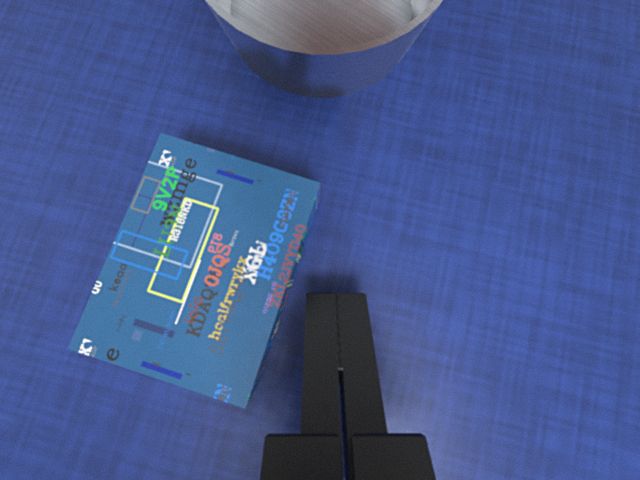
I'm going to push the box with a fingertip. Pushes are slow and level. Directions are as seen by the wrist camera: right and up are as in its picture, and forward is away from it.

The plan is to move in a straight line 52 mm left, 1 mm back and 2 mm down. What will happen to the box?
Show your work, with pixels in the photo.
The push goes from [334, 301] to [234, 305].
In the photo, it goes mostly left.
The center of mass is at [213, 262]. Projected to the push's height, it's at [218, 263].
The push's line passes below the center of mass.
Pushing left, below the center of mass, turns it clockwise.
Answer: It slides, and turns clockwise by about 25° (seen from above).
